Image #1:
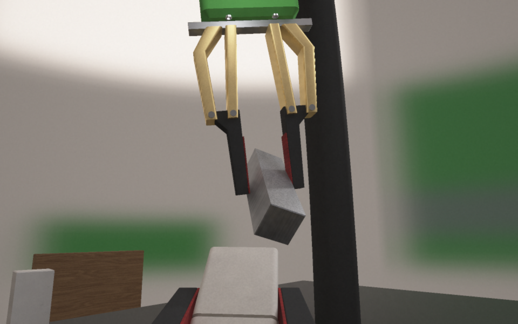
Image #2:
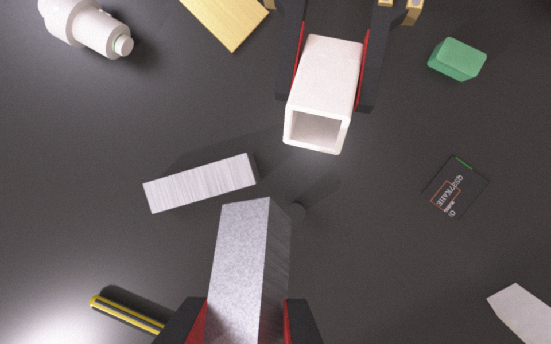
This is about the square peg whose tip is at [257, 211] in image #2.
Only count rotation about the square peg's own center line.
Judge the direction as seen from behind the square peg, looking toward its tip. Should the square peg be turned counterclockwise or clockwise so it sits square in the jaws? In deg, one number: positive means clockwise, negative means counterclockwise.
+26.3
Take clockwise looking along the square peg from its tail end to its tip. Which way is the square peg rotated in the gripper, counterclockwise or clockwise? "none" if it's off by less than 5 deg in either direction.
Counterclockwise
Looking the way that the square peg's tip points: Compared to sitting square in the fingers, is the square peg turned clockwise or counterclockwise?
Counterclockwise
